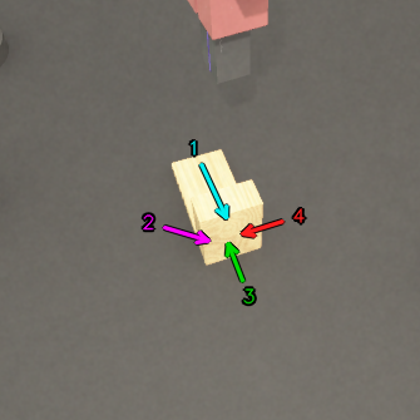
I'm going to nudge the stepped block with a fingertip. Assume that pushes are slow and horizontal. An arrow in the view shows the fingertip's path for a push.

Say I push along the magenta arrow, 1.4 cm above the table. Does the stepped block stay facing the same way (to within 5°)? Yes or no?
No
